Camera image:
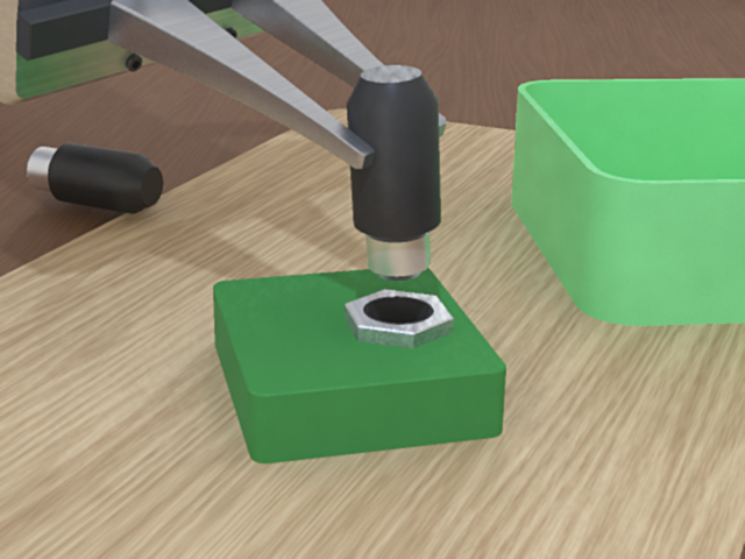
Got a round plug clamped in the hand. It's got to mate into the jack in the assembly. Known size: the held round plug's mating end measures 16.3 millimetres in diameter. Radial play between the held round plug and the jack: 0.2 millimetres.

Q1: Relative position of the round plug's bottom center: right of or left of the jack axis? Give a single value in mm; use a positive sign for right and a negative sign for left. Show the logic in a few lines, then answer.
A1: Bottom at (399, 271), jack at (398, 310)
Gap along the axis ≈ 10.8 mm
Pushed straight in, it lands at (398, 309)
Its miss has a component of 0.2 px left
Scale that way ≈ 3.86 px/mm
Offset = 0.2 / 3.86 = 0.1 mm
Answer: -0.1

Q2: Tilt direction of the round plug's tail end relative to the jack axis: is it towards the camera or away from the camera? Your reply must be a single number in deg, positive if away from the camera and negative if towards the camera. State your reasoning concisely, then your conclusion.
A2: If it were straight, the round plug would be seen about 68° from end-on
It's seen about 65° from end-on
Its tail end leans 68 - 65 = 3° towards the camera, so its bottom points away from the camera
Answer: -3

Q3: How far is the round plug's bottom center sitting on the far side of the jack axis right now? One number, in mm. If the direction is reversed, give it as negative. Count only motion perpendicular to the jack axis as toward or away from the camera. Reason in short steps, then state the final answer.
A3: Bottom at (399, 271), jack at (398, 310)
Gap along the axis ≈ 10.8 mm
Pushed straight in, it lands at (398, 309)
Its miss has a component of 0.1 px away from the camera
Scale that way ≈ 1.55 px/mm
Offset = 0.1 / 1.55 = 0.1 mm
Answer: 0.1
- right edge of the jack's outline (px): (430, 310)
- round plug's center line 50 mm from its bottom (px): (391, 81)
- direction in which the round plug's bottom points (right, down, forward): [0.05, 0.90, 0.43]
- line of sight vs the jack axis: 66°
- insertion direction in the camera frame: [-0.02, 0.93, 0.38]
